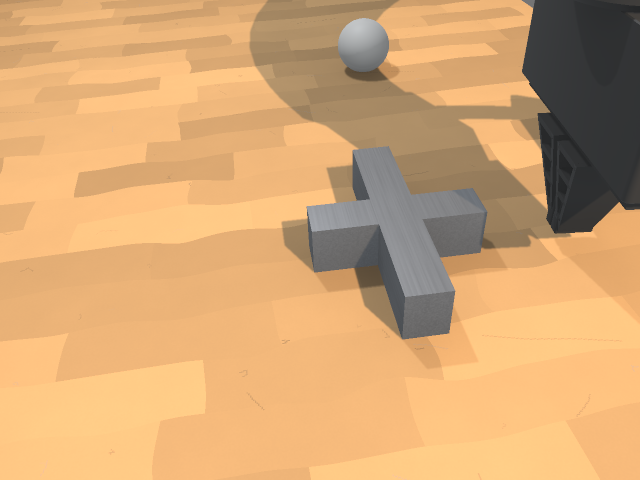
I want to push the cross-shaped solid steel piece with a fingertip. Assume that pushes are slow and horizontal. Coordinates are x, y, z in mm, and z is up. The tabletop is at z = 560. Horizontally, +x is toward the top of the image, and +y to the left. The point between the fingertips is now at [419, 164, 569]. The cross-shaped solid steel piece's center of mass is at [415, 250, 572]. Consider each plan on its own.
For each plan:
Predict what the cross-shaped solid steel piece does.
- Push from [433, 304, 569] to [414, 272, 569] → It slides, and turns counterclockwise by about 25° (seen from above).
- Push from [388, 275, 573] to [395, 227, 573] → It slides, and turns counterclockwise by about 30° (seen from above).
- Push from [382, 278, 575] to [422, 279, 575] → It slides, and turns clockwise by about 30° (seen from above).
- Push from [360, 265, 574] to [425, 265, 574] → It slides, and turns clockwise by about 20° (seen from above).
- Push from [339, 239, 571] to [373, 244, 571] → It slides along with almost no turn.
